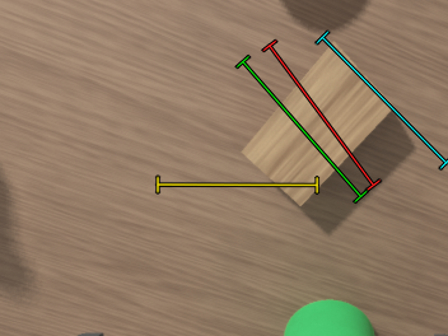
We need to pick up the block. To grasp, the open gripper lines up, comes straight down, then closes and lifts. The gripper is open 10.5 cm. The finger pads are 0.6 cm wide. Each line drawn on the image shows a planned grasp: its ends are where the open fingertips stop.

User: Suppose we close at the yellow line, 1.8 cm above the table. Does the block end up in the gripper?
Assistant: No.
